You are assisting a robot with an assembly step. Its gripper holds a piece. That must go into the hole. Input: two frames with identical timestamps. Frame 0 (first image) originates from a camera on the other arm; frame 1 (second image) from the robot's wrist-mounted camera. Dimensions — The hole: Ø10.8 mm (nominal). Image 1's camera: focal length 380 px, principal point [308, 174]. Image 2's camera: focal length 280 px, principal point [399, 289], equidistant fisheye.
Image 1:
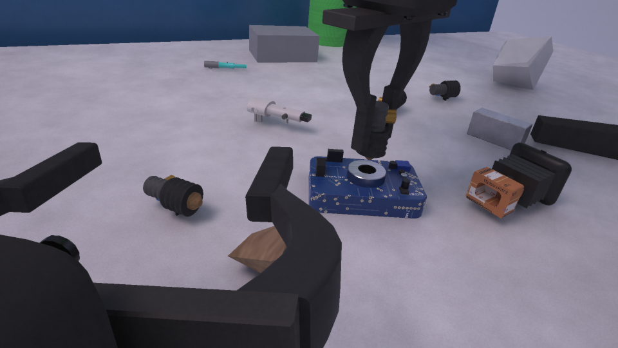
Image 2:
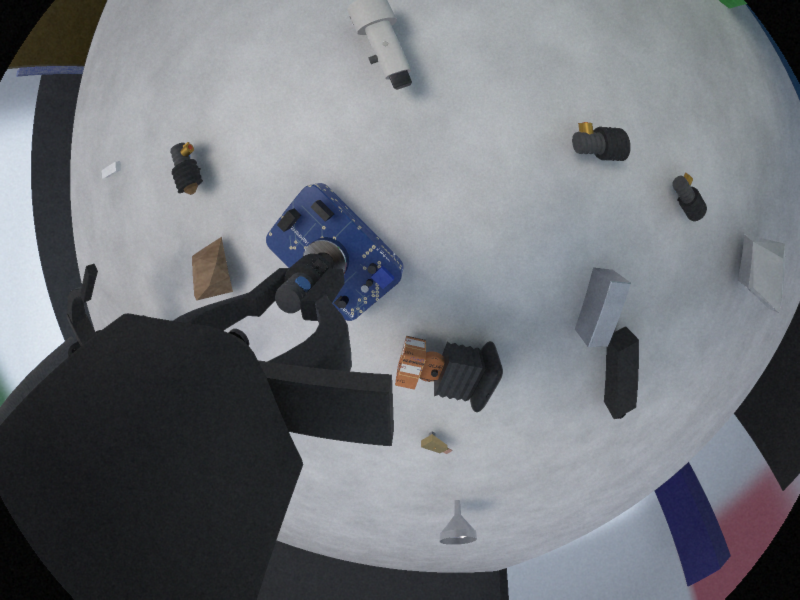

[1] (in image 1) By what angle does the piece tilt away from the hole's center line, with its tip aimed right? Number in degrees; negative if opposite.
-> 0.1
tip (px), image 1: [369, 158]
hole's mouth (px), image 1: [367, 169]
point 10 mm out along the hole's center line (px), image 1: [369, 155]
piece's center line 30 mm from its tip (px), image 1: [377, 113]
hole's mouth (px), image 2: [323, 263]
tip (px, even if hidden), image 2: [318, 268]
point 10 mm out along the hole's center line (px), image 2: [317, 269]
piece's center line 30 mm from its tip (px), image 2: [293, 294]
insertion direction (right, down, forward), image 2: [0.09, -0.42, 0.90]
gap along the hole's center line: 8 mm
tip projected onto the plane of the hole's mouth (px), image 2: [323, 263]
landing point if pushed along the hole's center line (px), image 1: [367, 169]
